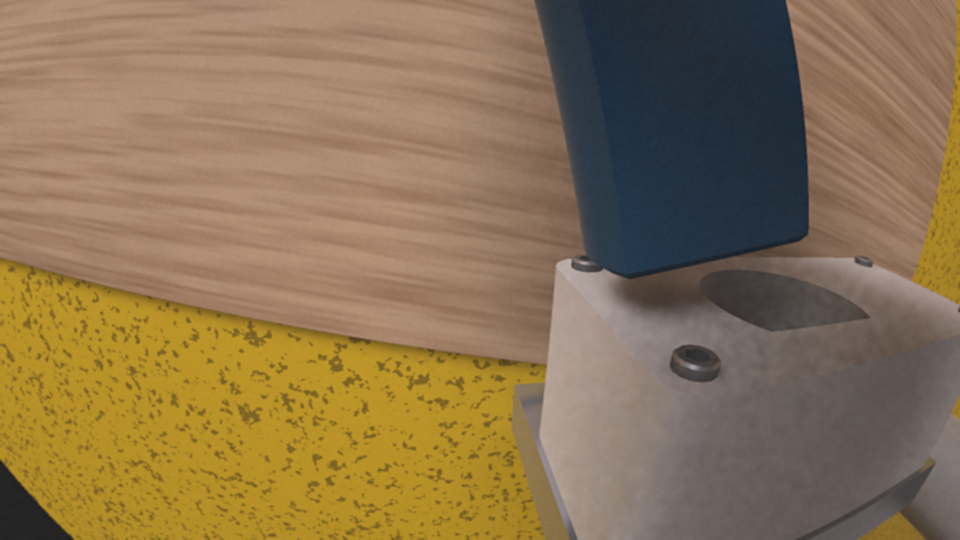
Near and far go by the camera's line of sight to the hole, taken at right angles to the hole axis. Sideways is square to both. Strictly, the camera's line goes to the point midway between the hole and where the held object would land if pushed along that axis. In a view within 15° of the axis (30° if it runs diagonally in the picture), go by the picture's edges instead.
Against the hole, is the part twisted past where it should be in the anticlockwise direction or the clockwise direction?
clockwise
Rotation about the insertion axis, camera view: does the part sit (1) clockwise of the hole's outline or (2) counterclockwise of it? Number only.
1
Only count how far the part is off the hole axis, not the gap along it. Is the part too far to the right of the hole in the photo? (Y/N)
N
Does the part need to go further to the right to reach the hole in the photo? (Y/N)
Y
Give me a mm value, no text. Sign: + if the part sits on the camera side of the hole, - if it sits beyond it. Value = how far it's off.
16.8
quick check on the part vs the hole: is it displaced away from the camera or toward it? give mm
toward the camera, 16.8 mm
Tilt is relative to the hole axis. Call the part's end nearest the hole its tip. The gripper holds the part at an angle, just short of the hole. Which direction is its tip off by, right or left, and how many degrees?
Right, 10 degrees
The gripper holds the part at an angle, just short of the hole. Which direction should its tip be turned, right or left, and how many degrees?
Left, 10 degrees
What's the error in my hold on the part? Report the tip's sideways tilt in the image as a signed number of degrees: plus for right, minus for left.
10°
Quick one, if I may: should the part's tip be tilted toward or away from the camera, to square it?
Toward
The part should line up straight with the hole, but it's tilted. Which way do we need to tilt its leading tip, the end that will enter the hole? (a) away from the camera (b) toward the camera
b
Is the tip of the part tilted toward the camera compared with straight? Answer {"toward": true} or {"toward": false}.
{"toward": false}
